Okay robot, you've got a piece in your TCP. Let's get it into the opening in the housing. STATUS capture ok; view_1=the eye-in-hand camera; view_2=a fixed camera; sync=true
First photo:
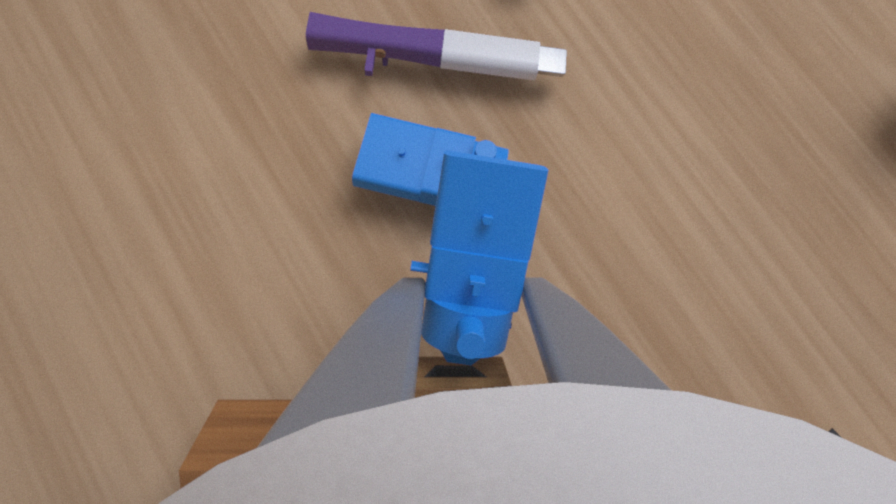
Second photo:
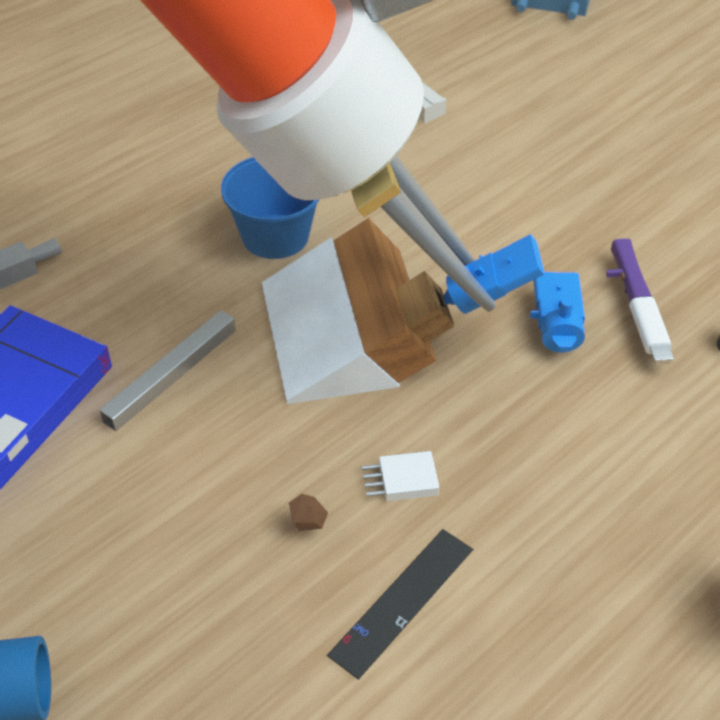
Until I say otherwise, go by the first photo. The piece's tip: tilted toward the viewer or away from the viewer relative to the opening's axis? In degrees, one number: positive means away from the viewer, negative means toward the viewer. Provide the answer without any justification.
0

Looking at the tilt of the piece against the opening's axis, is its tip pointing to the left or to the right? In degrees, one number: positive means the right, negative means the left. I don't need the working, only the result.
-7

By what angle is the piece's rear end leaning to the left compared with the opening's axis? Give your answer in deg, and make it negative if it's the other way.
-7

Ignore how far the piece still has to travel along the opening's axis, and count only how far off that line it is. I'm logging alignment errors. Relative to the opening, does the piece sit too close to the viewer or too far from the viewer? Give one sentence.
It sits too far from the viewer.

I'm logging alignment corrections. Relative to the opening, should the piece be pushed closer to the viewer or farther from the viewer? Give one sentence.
It should be pushed closer to the viewer.

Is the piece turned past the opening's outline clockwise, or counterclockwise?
clockwise
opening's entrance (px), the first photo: (454, 371)
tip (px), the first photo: (459, 361)
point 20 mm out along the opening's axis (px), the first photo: (458, 296)
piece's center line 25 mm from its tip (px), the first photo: (476, 268)
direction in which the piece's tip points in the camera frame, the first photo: [-0.16, 0.94, 0.29]
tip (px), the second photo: (445, 300)
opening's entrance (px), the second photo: (439, 298)
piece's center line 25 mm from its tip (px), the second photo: (489, 278)
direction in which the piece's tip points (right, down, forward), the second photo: [-0.83, 0.41, 0.38]
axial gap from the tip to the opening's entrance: 1 mm
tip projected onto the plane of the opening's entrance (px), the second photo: (442, 302)
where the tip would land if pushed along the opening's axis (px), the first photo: (458, 367)
